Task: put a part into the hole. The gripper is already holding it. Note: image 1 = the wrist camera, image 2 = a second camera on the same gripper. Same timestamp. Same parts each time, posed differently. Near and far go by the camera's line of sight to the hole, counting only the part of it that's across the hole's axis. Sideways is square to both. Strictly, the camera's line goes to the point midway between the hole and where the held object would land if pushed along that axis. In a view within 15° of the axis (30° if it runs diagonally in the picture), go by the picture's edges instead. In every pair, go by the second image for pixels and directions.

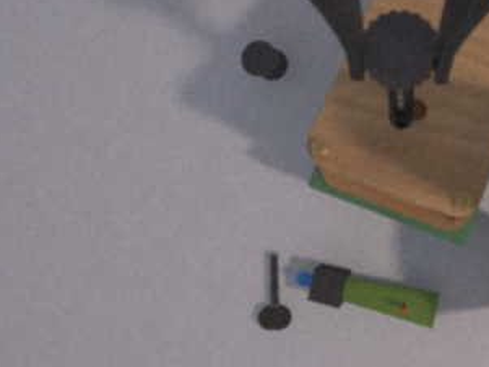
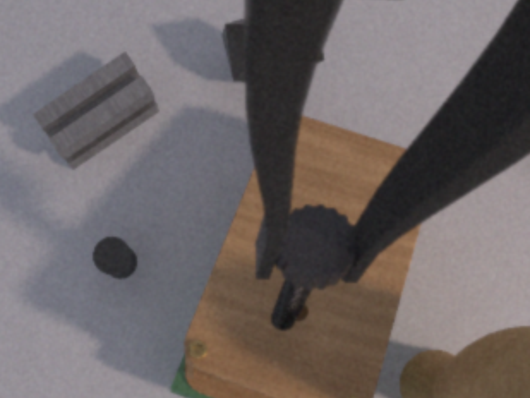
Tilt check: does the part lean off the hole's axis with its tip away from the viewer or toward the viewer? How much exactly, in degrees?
0.8° toward
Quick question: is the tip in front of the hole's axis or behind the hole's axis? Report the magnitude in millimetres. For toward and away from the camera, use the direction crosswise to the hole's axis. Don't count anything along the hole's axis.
5.7 mm in front
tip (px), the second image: (282, 319)
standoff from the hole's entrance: 1.5 mm

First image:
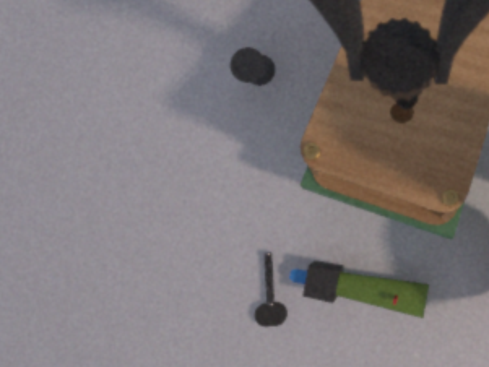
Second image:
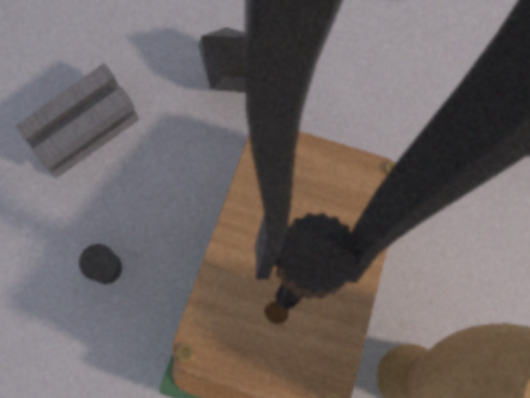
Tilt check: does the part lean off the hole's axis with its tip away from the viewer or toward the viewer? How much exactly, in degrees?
10.2° away
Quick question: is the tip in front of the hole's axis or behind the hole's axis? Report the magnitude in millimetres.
1.4 mm behind
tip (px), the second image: (287, 297)
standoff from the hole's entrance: 11.5 mm
